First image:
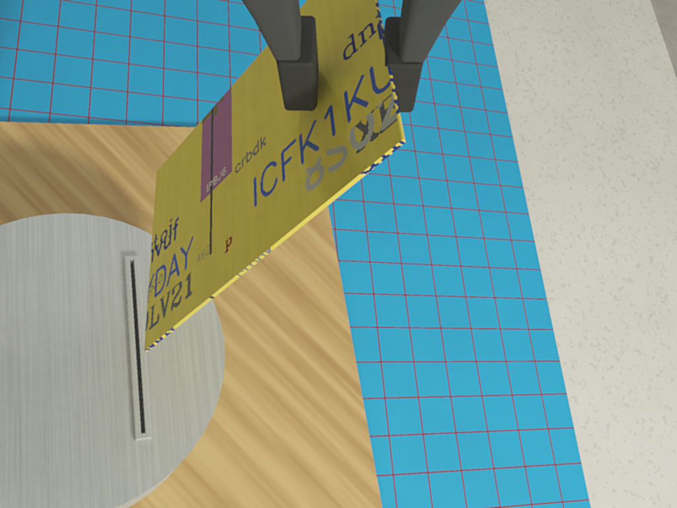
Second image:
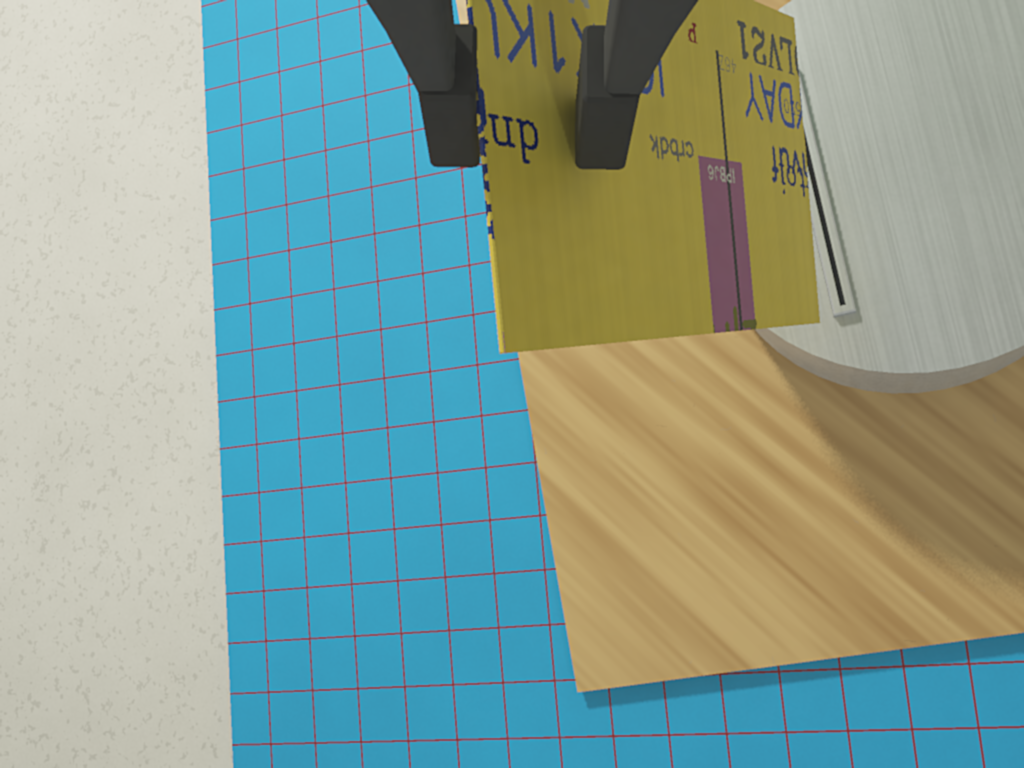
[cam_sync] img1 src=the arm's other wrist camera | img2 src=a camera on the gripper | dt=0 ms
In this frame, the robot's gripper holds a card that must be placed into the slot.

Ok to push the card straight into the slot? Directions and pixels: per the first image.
No. Swing the card's top 21.5° left and 12.2° closer to the camera, pivoting on its tip. Twist it 9.9° counterclockwise, as seen from its top. Move the card 11 mm closer to the camera. Then push it straight in.

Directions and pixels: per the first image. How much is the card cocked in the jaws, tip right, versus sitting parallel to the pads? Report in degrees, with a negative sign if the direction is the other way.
-39.7
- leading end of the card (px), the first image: [152, 254]
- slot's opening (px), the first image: [137, 342]
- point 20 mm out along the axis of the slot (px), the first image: [141, 323]
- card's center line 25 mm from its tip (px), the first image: [203, 203]
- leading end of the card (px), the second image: [805, 171]
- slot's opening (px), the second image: [815, 186]
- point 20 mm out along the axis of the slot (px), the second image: [810, 157]
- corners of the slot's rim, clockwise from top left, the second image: [786, 78], [792, 76], [844, 299], [838, 301]
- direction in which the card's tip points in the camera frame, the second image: [0.65, -0.09, 0.76]
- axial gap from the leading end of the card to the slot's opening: 44 mm
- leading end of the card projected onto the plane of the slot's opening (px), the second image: [816, 234]
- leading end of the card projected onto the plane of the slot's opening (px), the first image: [142, 309]

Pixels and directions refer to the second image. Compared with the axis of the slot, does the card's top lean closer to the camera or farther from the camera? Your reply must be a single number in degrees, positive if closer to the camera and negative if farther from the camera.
8.5
